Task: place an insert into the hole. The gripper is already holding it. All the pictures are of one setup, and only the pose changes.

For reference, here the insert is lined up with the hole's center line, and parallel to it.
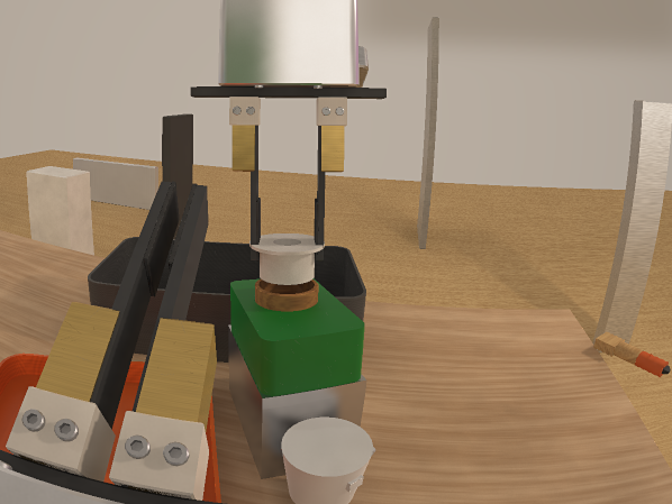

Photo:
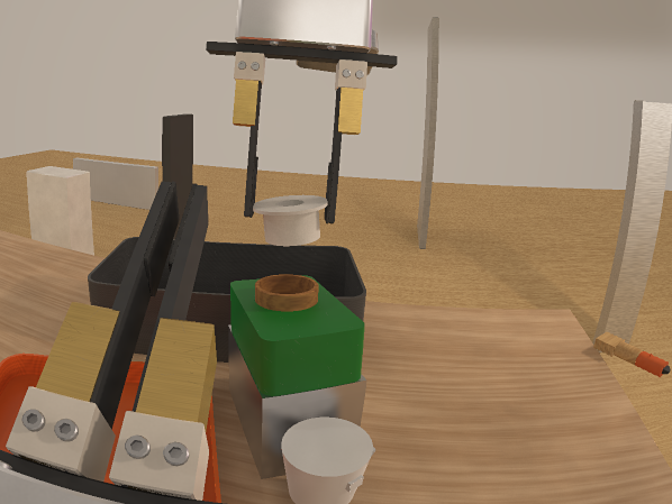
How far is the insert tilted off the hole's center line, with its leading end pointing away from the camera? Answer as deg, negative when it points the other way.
3

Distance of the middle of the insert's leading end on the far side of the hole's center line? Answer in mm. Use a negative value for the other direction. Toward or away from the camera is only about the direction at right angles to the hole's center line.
1.9

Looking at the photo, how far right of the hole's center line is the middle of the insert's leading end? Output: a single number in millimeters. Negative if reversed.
3.4
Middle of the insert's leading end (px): (292, 237)
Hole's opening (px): (286, 284)
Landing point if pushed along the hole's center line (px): (292, 283)
